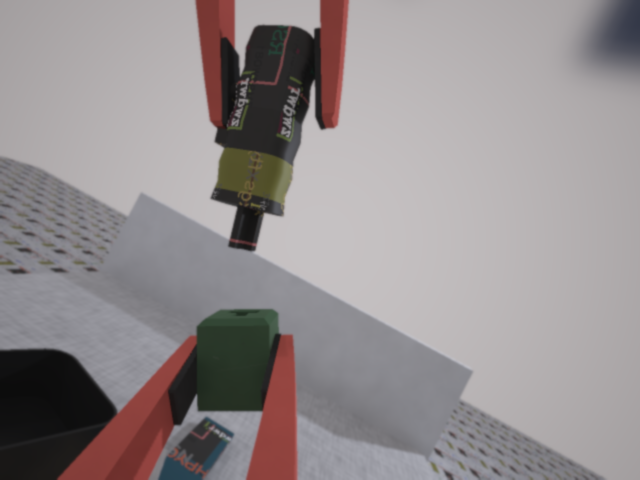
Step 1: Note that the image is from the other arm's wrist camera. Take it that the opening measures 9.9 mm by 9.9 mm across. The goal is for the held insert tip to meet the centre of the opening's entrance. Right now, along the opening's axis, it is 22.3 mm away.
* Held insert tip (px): [237, 248]
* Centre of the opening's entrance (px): [242, 312]
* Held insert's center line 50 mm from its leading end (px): [271, 104]
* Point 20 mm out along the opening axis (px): [241, 255]
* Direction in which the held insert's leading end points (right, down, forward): [-0.23, 0.97, -0.01]
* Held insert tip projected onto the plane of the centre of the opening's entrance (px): [238, 314]
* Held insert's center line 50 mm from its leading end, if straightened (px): [236, 101]
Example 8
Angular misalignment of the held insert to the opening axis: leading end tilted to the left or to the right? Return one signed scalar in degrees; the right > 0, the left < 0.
-14
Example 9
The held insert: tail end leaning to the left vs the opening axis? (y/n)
No
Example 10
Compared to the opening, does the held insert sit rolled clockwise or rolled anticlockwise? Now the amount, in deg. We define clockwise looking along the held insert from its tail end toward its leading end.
Clockwise, 17°
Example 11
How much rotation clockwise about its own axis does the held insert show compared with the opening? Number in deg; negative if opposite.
+17
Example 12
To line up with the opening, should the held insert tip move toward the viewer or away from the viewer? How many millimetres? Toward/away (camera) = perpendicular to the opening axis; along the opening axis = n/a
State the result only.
Away, 3.1 mm
